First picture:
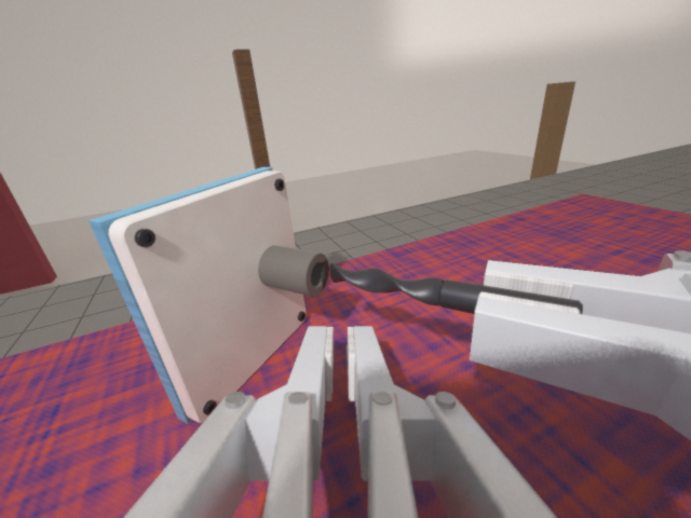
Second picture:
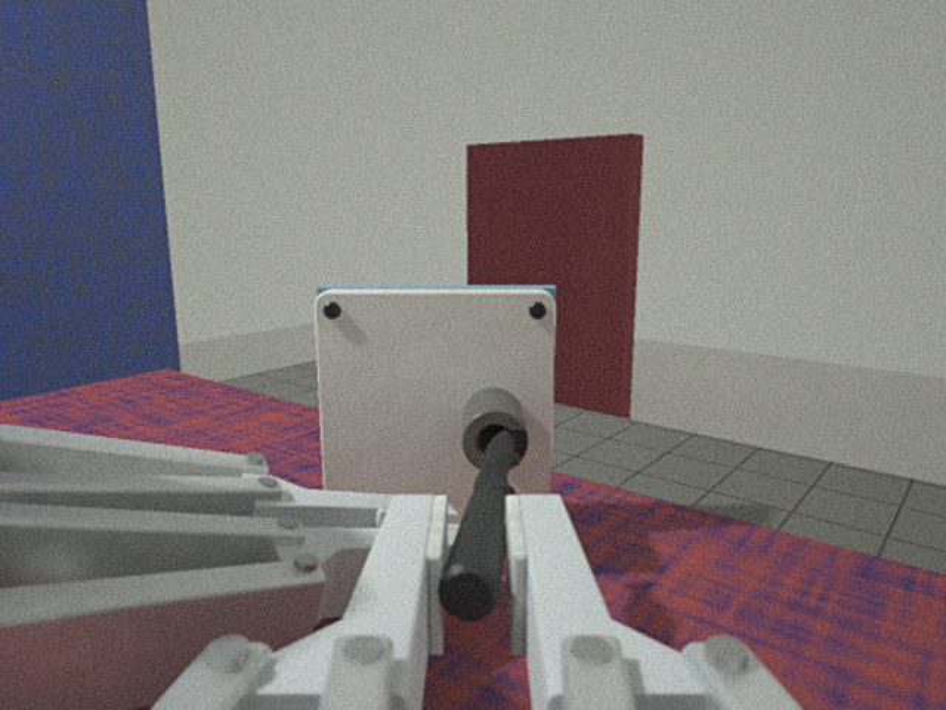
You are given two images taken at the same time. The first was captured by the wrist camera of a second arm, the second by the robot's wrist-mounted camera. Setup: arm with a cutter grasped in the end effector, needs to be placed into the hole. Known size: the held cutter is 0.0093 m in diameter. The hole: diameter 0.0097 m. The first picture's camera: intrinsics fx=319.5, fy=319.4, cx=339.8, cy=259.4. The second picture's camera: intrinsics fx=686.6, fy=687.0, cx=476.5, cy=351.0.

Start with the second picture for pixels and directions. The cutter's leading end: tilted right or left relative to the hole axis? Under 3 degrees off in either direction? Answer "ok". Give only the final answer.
Right
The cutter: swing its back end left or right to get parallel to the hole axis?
Right
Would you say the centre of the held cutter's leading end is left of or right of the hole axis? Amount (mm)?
Right, 2.7 mm
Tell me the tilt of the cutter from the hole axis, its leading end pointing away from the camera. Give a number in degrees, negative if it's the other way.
5
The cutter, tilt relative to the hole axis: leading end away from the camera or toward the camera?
Away
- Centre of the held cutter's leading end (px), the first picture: (333, 272)
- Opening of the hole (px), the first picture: (318, 274)
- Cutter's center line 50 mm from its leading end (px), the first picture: (459, 296)
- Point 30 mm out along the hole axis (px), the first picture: (387, 288)
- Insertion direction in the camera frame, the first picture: [-0.88, -0.14, 0.45]
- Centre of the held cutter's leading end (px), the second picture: (505, 447)
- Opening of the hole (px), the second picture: (495, 442)
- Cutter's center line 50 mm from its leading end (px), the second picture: (487, 517)
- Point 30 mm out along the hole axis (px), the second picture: (498, 486)
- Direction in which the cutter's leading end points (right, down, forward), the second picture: [0.11, -0.14, 0.98]
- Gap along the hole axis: 5.6 mm
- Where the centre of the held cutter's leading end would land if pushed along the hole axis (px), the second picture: (504, 440)
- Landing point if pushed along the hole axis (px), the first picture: (321, 270)
